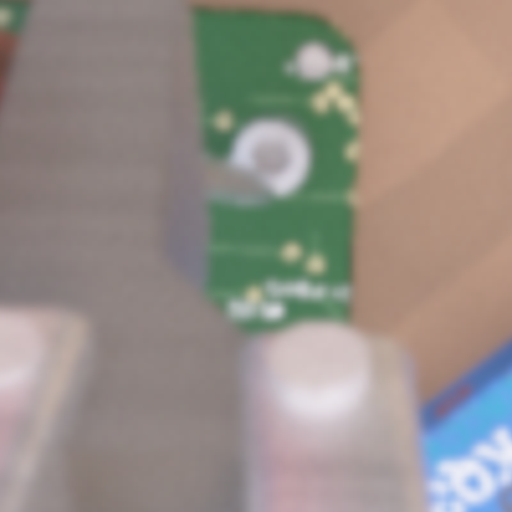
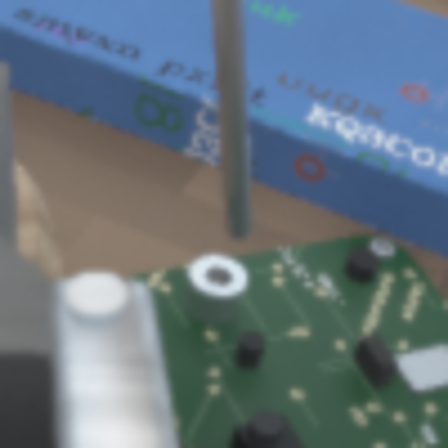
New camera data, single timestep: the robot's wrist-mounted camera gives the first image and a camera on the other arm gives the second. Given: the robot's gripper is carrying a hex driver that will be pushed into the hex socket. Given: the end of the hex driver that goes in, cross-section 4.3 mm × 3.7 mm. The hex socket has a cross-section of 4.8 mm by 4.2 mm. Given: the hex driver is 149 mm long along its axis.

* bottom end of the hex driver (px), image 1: [260, 188]
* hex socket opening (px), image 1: [270, 158]
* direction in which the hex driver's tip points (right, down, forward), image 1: [0.12, -0.03, 0.99]
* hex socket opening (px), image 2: [218, 275]
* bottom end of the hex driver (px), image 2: [238, 230]
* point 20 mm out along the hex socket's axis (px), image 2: [242, 172]
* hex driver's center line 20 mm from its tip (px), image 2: [234, 136]
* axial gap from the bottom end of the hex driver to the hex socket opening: 8.8 mm
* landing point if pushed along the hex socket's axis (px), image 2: [228, 274]
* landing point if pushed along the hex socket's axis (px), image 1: [269, 171]
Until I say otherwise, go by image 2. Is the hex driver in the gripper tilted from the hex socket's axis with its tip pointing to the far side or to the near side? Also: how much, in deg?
11.9° to the far side
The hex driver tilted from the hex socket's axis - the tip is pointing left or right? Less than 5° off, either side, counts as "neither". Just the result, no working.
right
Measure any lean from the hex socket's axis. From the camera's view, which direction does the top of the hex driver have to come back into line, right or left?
Right
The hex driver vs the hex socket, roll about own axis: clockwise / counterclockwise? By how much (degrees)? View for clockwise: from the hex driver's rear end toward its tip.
Unclear from this view: somewhere between 17.0° clockwise and 18.0° counterclockwise. A closer look or another angle would help.
